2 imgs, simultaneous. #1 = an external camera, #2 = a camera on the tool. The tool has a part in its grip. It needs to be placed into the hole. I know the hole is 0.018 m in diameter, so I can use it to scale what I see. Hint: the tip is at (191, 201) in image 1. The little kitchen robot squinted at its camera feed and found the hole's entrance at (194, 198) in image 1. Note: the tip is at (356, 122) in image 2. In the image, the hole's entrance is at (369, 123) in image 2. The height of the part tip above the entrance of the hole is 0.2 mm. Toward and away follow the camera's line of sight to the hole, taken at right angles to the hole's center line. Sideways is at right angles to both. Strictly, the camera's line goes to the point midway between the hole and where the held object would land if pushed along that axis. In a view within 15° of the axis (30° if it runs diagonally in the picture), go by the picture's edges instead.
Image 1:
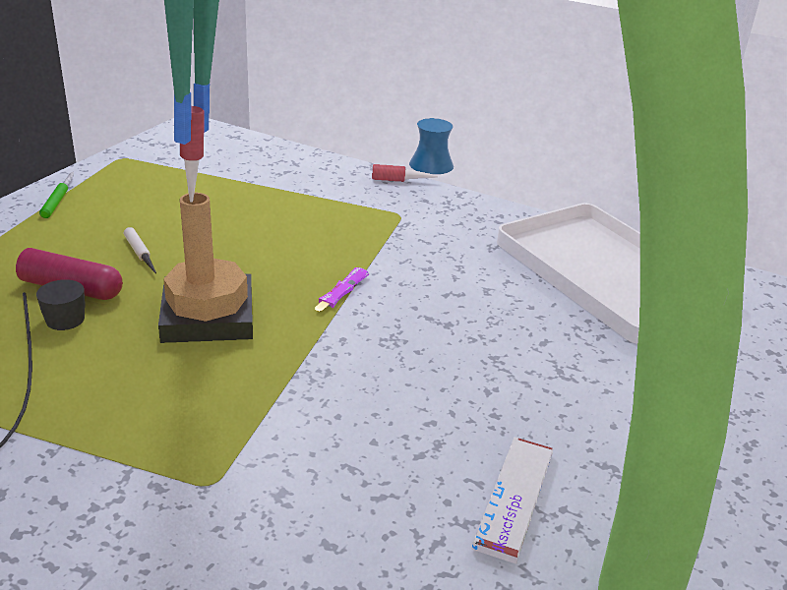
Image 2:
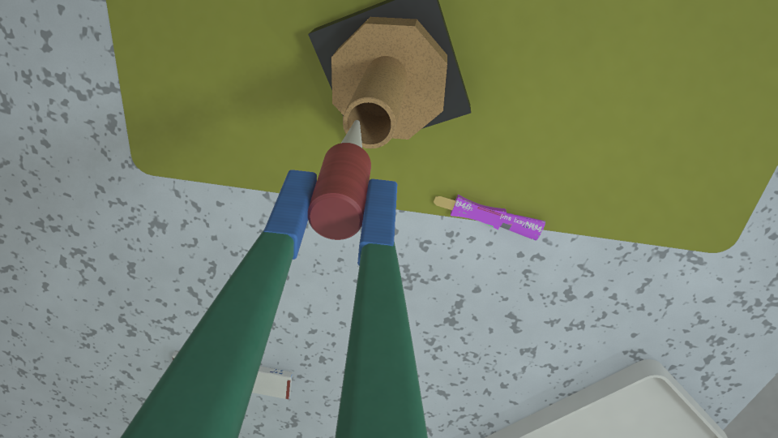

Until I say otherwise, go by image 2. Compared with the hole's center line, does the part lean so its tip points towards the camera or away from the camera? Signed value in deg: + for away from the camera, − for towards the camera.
-1.9
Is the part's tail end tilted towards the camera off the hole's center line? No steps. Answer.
no
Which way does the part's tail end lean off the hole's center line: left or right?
right
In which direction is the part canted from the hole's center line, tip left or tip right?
left
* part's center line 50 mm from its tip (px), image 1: (191, 137)
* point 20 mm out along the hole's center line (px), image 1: (192, 174)
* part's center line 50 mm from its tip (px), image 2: (342, 183)
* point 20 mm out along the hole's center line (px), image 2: (362, 142)
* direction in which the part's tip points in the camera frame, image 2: [0.04, -0.55, 0.83]
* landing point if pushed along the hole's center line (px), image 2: (357, 122)
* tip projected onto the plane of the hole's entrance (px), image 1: (191, 201)
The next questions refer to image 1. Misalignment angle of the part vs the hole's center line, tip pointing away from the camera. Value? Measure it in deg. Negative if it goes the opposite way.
-1.4
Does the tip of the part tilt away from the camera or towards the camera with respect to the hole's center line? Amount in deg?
towards, 1.4 degrees
